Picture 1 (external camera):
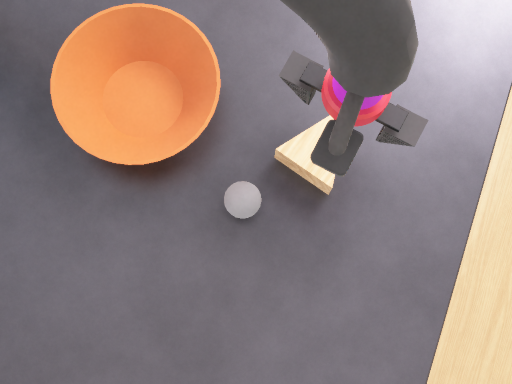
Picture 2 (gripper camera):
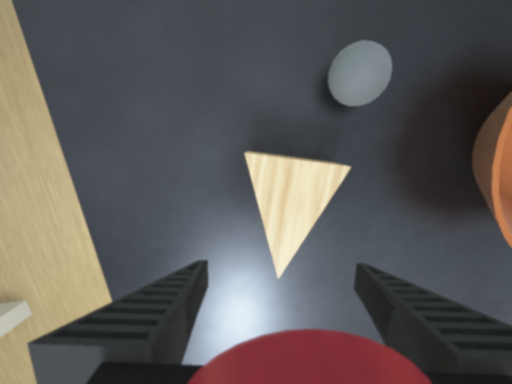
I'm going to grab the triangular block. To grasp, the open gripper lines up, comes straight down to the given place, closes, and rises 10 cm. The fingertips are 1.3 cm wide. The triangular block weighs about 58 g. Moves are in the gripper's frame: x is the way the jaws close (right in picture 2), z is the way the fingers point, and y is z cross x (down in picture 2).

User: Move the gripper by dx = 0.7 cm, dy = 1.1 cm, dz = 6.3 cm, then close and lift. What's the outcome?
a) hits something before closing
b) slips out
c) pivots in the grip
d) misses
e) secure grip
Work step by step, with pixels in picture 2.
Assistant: Open fingertips: (237, 240) and (328, 241)
Their height above the table: 1.8 cm
Way in: clear.
The fingers overlap it by 1.7 cm from their tips.
Width at the pads: 2.2 cm
Once gripped, the pads press on it about 20° from head-on.
Weight: about 58 g
Center of mass: (287, 196), 3.4 cm horizontally from the middle of where it's gripped
The pads can hold that.
Answer: e
